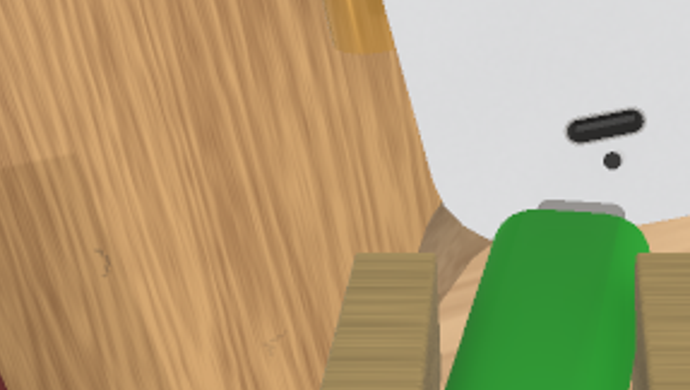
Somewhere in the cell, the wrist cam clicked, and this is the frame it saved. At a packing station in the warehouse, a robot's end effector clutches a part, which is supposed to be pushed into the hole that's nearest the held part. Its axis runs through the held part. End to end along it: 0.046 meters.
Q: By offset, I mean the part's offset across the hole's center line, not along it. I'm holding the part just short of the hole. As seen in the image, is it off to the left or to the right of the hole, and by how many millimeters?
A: To the left, 2.9 mm

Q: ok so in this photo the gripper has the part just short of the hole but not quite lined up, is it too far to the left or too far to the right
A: too far to the left

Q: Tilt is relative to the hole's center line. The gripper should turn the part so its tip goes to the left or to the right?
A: So the tip goes to the left.

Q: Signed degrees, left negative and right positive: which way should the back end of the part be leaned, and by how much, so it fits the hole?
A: +8°

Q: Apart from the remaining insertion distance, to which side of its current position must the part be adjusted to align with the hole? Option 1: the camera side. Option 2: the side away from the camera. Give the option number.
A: 2

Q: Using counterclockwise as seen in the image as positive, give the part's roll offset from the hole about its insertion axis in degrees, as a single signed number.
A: -12

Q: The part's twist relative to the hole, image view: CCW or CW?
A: CW

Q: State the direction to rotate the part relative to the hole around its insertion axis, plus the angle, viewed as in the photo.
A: counterclockwise, 12°
